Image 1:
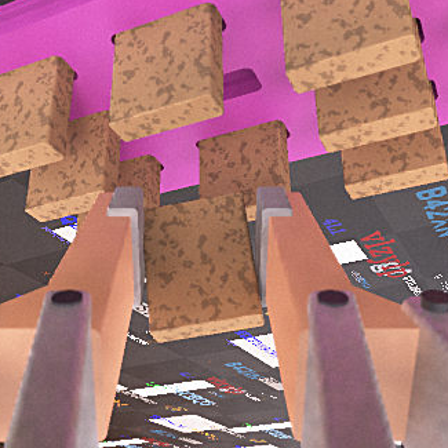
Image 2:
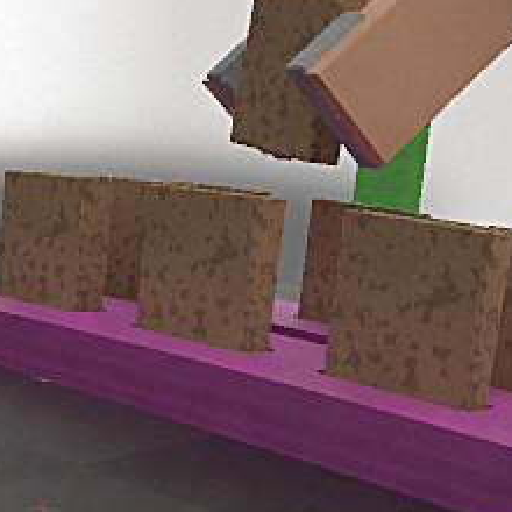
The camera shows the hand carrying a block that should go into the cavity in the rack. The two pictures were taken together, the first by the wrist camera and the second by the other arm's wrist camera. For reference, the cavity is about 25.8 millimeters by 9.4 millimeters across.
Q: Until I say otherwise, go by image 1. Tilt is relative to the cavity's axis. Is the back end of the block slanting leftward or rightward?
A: It slants rightward.

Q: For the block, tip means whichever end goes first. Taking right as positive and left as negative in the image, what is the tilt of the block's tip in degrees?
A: -6°

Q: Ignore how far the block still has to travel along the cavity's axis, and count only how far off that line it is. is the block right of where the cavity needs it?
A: no

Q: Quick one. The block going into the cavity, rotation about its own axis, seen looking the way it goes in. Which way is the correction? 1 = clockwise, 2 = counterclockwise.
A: 2

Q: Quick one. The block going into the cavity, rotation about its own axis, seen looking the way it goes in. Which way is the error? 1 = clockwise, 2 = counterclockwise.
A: 1

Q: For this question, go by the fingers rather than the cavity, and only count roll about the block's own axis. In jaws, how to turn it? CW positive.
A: +10°

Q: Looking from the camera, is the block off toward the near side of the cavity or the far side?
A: Far side
